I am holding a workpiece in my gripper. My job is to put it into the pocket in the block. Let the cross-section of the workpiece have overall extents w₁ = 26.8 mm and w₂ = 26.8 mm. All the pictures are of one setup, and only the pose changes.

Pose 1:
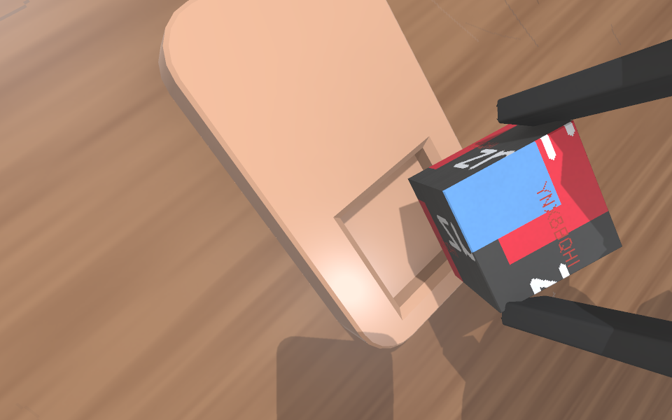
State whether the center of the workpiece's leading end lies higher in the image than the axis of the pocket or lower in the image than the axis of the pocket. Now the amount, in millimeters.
8 mm higher
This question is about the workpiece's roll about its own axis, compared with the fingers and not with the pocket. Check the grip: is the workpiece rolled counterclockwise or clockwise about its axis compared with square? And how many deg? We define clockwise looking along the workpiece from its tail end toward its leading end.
28° counterclockwise
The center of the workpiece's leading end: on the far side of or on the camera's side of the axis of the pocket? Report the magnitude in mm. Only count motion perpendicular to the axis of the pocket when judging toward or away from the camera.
9 mm to the far side
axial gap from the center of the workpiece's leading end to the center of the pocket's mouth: 12 mm

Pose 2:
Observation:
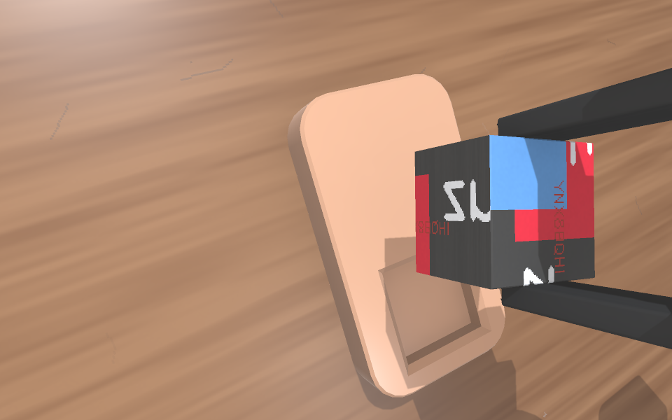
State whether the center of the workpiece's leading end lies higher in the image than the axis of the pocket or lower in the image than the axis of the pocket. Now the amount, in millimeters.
25 mm higher
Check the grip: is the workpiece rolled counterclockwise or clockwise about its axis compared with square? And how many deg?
0°
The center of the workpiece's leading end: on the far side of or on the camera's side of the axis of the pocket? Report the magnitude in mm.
18 mm to the camera's side
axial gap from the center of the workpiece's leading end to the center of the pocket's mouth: 28 mm

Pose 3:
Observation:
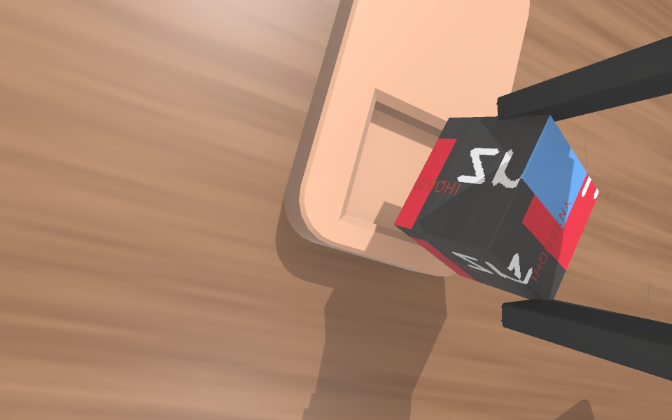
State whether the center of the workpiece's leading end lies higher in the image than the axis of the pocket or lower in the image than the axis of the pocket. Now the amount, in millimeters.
7 mm lower
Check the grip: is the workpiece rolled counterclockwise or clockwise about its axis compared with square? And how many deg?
29° clockwise
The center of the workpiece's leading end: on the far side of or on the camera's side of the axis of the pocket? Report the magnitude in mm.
2 mm to the far side
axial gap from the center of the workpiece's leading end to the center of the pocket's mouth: 11 mm

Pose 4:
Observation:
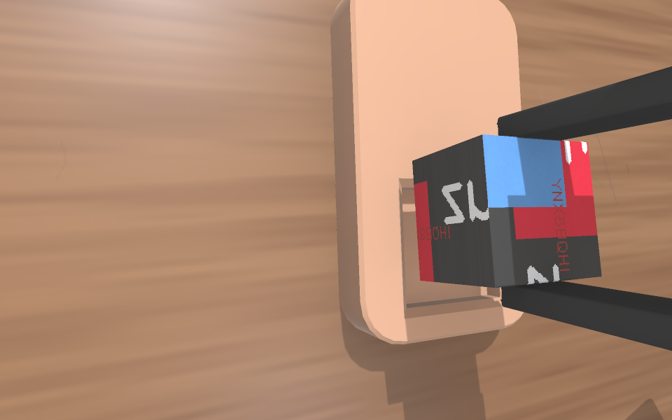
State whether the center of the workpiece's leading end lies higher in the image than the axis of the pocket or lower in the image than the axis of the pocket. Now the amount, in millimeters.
6 mm higher
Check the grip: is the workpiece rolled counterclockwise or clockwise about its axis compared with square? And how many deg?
0°
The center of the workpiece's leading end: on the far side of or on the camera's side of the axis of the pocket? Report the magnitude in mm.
4 mm to the camera's side
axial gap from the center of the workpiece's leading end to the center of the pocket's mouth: 7 mm

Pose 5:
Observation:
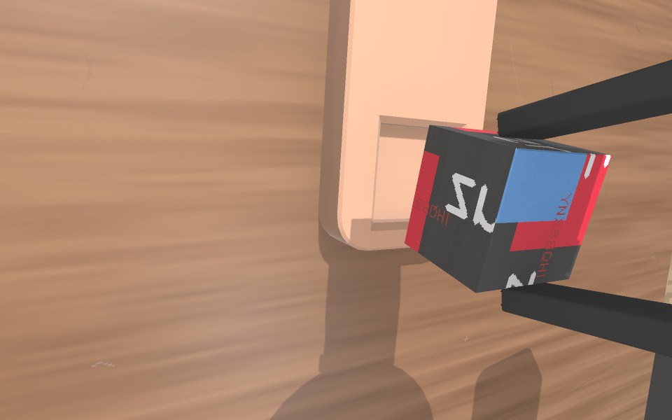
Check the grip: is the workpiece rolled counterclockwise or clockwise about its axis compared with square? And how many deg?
0°
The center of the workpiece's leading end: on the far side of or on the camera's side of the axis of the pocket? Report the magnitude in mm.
12 mm to the camera's side
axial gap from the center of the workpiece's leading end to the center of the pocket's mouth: 30 mm

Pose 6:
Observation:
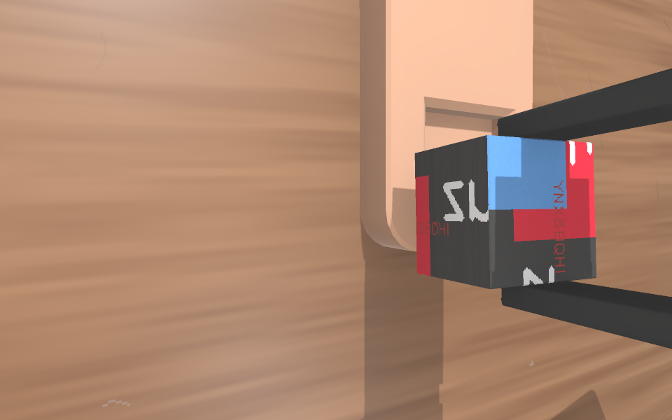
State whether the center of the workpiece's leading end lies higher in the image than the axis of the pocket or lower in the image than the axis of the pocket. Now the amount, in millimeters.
12 mm lower
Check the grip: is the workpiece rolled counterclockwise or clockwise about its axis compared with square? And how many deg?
0°
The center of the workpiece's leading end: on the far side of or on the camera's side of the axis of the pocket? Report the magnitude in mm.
14 mm to the camera's side
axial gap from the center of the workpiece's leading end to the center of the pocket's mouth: 10 mm

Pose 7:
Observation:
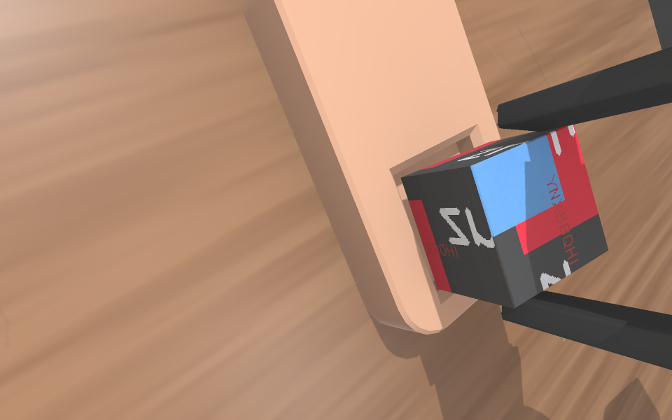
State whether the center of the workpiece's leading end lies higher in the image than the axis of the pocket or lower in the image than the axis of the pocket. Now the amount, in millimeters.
1 mm lower
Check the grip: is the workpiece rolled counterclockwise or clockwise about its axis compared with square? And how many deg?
20° counterclockwise
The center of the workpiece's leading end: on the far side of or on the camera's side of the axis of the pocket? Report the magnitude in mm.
2 mm to the camera's side
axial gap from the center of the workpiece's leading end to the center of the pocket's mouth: 3 mm

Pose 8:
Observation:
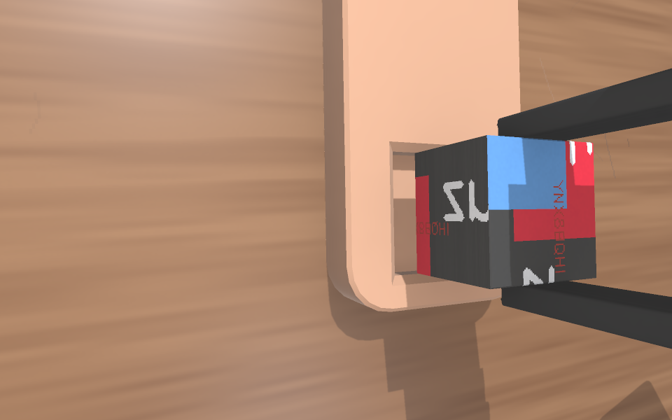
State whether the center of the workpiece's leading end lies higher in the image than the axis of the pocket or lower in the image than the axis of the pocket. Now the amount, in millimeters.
0 mm
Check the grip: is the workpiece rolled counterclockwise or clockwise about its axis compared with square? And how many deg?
0°
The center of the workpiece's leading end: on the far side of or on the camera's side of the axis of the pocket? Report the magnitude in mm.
0 mm
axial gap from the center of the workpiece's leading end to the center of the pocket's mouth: 5 mm
